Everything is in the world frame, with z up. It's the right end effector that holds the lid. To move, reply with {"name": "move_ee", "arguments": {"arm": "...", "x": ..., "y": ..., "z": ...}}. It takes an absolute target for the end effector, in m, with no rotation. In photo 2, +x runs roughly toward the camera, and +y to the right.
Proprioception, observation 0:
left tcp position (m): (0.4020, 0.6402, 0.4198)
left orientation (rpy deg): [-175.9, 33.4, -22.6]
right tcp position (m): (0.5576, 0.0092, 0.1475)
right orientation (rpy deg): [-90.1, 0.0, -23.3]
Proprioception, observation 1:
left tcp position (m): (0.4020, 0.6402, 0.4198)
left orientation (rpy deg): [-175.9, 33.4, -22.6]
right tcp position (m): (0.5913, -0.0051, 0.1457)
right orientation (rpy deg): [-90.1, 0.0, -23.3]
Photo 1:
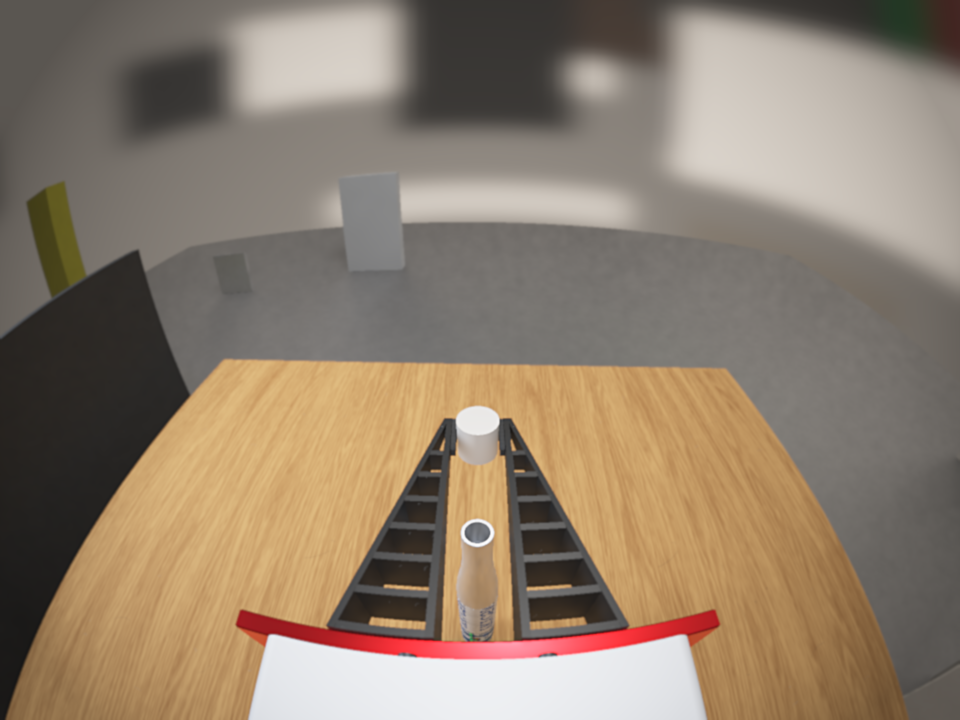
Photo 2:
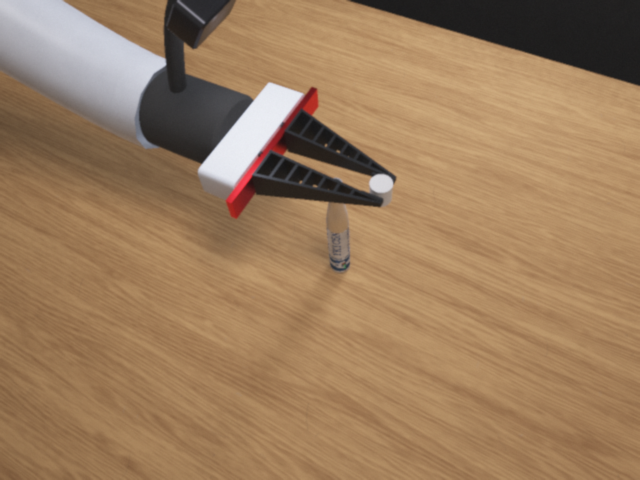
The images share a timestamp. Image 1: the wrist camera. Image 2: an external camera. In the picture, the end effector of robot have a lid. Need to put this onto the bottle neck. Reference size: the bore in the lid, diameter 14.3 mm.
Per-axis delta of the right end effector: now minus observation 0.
(0.0337, -0.0143, -0.0018)
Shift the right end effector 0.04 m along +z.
{"name": "move_ee", "arguments": {"arm": "right", "x": 0.5913, "y": -0.0051, "z": 0.1857}}
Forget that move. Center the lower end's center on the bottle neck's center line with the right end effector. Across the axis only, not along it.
{"name": "move_ee", "arguments": {"arm": "right", "x": 0.5755, "y": -0.0413, "z": 0.1457}}
